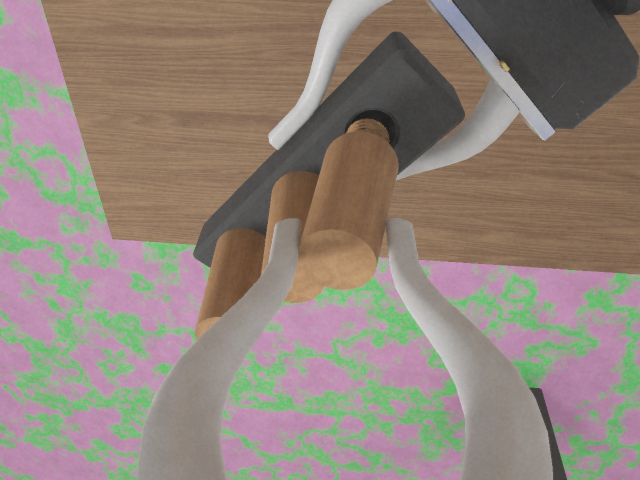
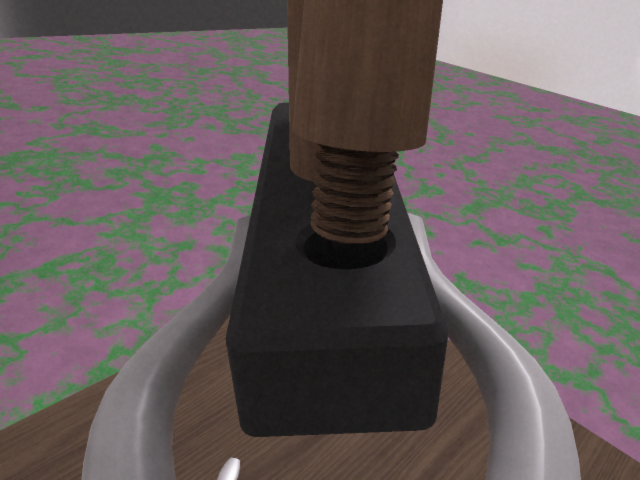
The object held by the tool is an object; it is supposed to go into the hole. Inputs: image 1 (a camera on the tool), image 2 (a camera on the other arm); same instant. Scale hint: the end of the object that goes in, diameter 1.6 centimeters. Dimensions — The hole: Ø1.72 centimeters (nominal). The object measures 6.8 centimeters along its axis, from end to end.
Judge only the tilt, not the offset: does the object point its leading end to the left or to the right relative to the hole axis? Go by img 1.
right
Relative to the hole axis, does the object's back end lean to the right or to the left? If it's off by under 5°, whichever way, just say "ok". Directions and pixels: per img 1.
left
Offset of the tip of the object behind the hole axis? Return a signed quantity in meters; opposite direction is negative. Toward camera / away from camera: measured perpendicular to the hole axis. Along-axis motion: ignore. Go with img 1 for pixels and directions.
0.0004
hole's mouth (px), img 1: (372, 133)
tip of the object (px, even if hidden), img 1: (367, 137)
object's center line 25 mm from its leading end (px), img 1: (358, 174)
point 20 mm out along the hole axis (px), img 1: (374, 161)
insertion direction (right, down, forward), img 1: [0.03, -0.62, 0.78]
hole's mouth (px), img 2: (345, 240)
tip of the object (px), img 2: (348, 228)
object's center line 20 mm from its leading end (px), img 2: (359, 130)
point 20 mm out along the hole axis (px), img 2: (345, 146)
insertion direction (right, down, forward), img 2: [0.02, 0.85, 0.52]
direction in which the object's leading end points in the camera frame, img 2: [-0.08, 0.91, 0.42]
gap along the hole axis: 0.0019 m
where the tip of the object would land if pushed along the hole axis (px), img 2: (348, 236)
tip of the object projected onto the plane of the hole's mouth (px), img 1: (367, 135)
